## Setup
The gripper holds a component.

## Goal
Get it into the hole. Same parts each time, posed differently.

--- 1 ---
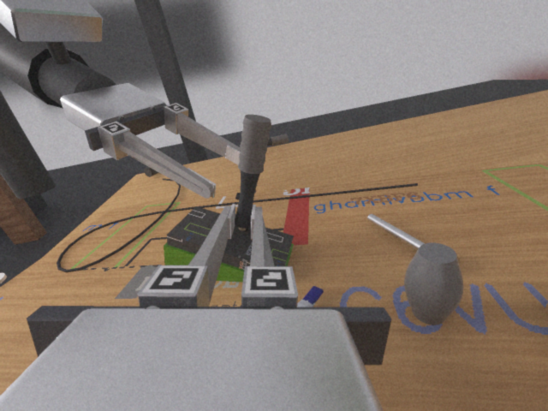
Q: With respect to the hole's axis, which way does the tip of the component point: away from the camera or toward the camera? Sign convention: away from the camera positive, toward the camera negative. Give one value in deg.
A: 0
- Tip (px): (242,228)

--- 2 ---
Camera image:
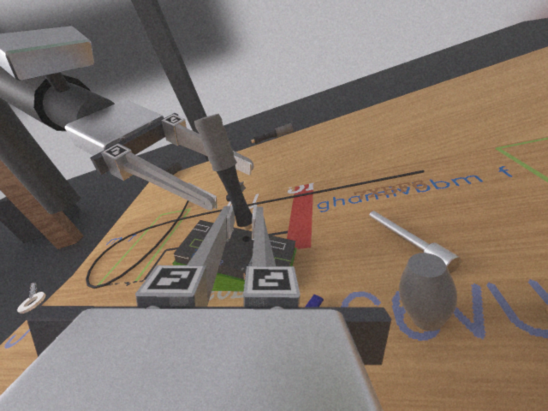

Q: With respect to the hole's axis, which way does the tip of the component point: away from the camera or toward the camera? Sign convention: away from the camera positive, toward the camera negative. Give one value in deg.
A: -12
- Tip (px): (248,228)

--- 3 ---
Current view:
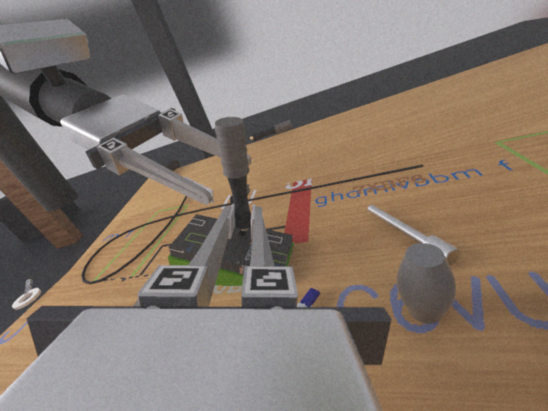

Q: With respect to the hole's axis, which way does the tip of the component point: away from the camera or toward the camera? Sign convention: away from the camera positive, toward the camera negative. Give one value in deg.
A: 1
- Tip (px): (245,228)

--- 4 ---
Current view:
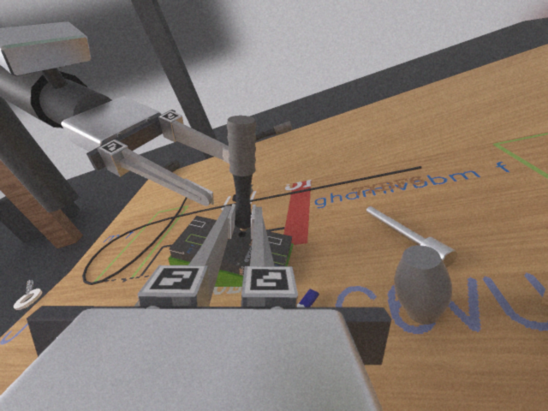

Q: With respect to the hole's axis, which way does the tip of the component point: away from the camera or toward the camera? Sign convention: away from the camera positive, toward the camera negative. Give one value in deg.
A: 0
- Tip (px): (243,228)

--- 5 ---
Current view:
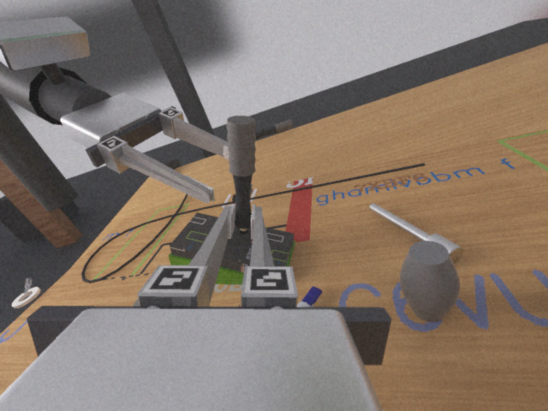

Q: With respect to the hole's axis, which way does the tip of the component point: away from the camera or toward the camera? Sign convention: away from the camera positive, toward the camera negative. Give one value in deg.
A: 0
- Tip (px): (243,228)

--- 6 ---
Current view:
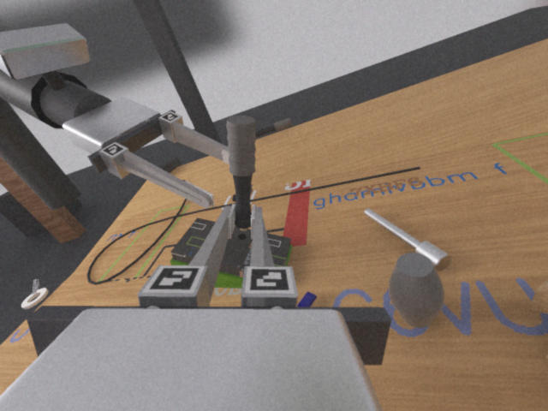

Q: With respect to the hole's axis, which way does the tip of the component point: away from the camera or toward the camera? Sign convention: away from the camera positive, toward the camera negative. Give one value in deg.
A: -2
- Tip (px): (243,228)

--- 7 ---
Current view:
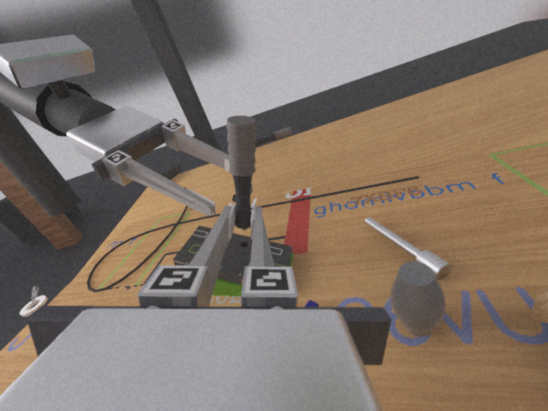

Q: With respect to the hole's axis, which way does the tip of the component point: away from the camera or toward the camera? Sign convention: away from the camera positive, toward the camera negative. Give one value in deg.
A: 0
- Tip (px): (243,228)

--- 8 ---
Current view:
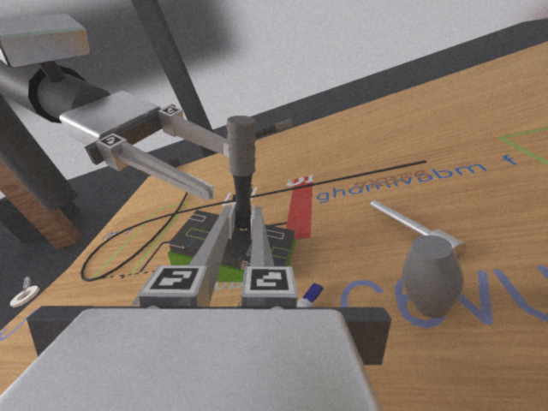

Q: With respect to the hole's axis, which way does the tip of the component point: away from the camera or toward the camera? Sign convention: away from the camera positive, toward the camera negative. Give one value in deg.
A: 0
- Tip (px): (243,228)
